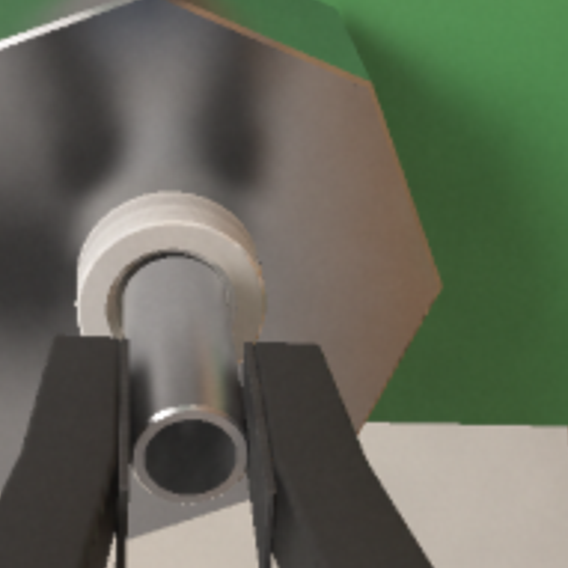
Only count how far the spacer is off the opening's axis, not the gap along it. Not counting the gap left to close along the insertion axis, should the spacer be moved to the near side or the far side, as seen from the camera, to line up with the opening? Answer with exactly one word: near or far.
far
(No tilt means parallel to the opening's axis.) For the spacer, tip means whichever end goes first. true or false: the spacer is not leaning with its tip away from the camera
true
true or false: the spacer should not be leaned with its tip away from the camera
false
